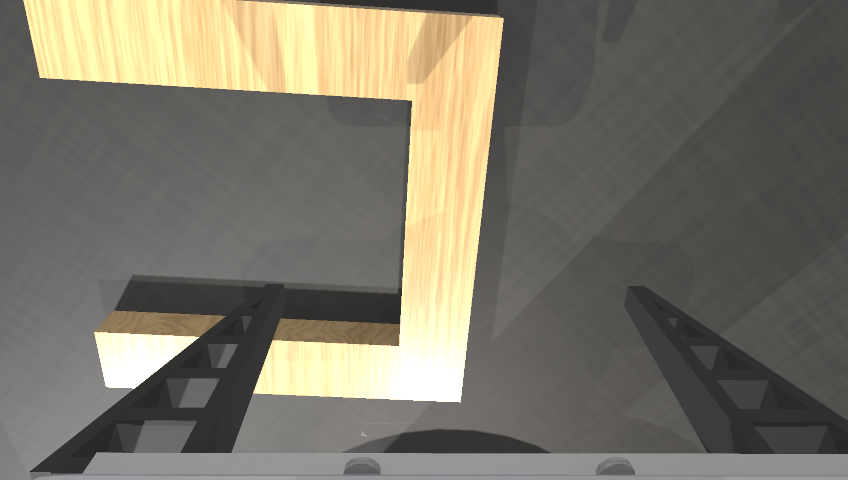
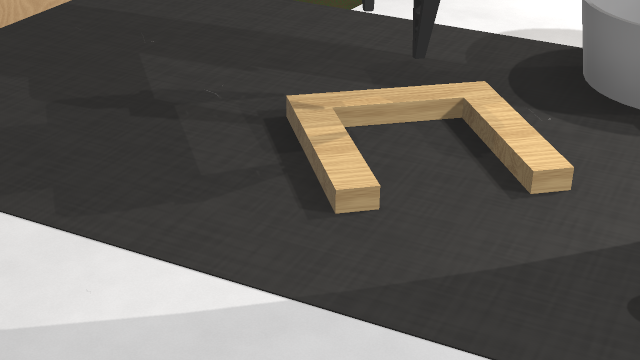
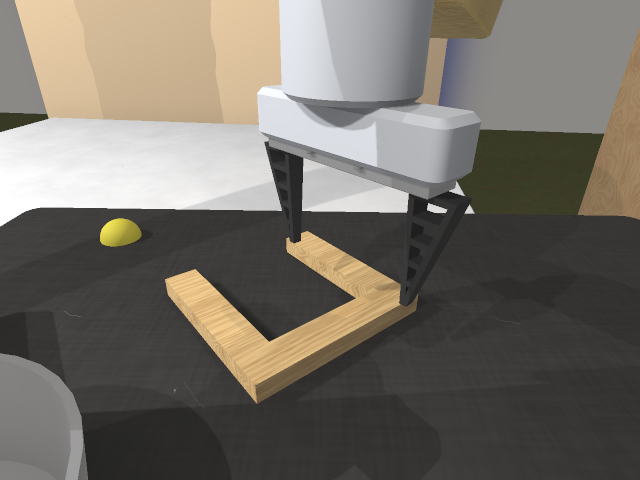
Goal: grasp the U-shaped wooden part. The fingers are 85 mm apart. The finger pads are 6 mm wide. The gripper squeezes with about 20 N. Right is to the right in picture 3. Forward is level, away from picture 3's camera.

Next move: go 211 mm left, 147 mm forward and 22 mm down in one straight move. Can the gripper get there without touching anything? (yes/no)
yes
